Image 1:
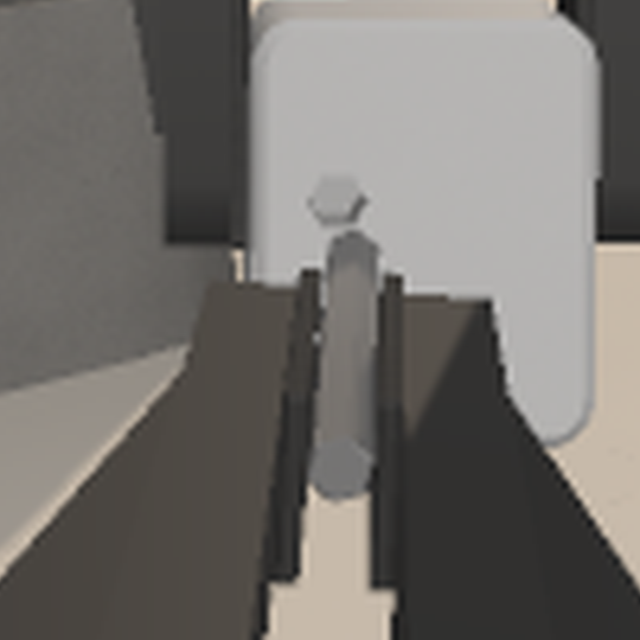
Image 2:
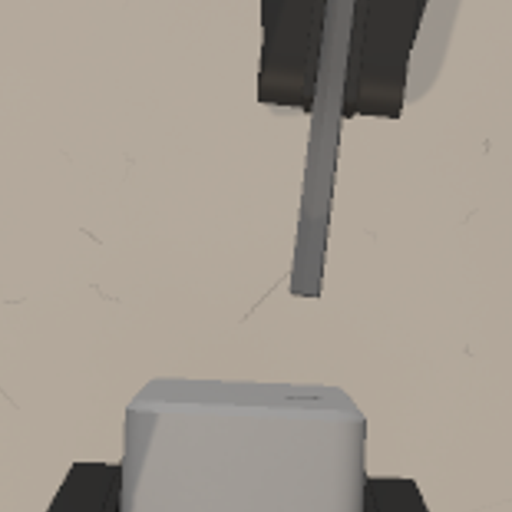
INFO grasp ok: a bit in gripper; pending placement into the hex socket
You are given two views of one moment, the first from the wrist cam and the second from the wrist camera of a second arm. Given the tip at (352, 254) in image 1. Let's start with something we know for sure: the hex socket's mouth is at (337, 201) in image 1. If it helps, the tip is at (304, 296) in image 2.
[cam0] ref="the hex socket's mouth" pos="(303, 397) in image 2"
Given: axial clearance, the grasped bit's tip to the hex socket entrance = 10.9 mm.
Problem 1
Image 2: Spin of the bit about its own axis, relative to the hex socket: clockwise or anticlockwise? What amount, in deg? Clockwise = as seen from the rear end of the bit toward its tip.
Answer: Unclear from this view: probably between 0° and 29° anticlockwise. A closer look or another angle would help.
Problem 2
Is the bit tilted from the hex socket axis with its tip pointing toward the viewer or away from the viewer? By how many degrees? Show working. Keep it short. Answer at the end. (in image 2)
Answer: Tip at (304, 296)
30 mm back along its center line: (338, 29)
If it were straight, that would be at (315, 24)
The difference has a component of 3.0 px away from the viewer
At about 1.66 px/mm, that's 3.0 / 1.66 = 1.8 mm
Its rear end leans asin(1.8 / 30) = 3° that way, so its tip points toward the viewer
Final answer: Toward, 3°
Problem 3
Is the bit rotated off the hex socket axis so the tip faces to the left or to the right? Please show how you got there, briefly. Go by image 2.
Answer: Tip at (304, 296)
30 mm back along its center line: (338, 29)
If it were straight, that would be at (315, 24)
The difference has a component of 23.3 px to the right
At about 9.03 px/mm, that's 23.3 / 9.03 = 2.6 mm
Its rear end leans asin(2.6 / 30) = 5° that way, so its tip points to the left
Final answer: Left
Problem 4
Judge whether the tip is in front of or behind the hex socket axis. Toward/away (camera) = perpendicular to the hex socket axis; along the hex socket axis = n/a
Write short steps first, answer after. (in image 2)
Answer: Image 2: tip at (304, 296), hex socket at (303, 397)
Image 1: tip at (352, 254), hex socket at (337, 201)
Let g be the gap along the axis, d the offset away from image 2's camera, and s the offset to the right in image 2
s ≈ -0.3 mm
In image 2 it looks 10.9 mm out along the axis: 1.0 g + 0.09 d = 10.9
In image 1 it looks 3.5 mm out along the axis: 0.21 g + 0.91 d - 0.35 s = 3.5
Solving: g = 10.8 mm, d = 1.2 mm
Final answer: Behind
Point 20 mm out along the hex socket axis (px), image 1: (358, 266)
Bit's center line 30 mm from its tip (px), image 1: (343, 407)
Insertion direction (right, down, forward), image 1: [-0.04, -0.02, 1.00]
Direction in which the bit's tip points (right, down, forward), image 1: [0.05, -0.08, 1.00]
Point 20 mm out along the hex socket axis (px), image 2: (311, 212)
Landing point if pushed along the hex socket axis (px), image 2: (300, 396)
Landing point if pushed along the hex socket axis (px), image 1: (341, 219)
